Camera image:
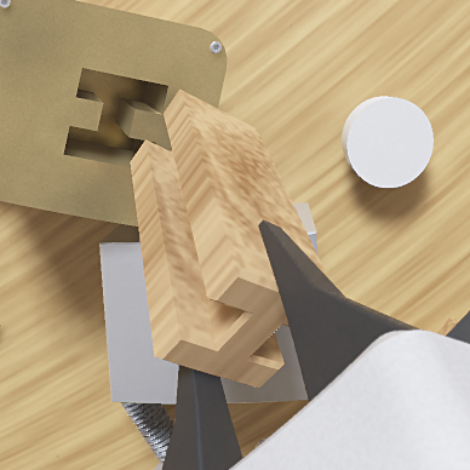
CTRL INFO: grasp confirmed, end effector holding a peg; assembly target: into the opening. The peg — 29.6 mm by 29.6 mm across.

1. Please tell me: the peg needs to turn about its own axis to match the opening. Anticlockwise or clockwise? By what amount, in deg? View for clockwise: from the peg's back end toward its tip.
16 degrees anticlockwise
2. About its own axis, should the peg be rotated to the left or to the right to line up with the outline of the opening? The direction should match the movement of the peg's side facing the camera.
left
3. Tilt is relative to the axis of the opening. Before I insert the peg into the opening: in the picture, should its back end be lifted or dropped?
Lifted
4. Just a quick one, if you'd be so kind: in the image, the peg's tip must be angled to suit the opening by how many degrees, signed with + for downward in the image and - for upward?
+20°
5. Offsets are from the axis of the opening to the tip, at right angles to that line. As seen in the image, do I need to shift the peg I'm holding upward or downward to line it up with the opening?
upward
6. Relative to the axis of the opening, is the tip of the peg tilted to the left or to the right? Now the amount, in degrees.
4 degrees right
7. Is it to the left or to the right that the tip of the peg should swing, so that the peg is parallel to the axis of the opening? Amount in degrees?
4 degrees left
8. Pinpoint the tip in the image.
(193, 143)
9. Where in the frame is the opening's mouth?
(116, 120)
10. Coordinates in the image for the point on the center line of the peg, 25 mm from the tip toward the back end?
(206, 187)
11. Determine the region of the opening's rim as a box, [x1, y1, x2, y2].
[65, 67, 166, 170]
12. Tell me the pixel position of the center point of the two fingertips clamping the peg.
(229, 271)
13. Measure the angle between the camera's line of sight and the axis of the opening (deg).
11
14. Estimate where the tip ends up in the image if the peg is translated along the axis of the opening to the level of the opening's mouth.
(181, 135)
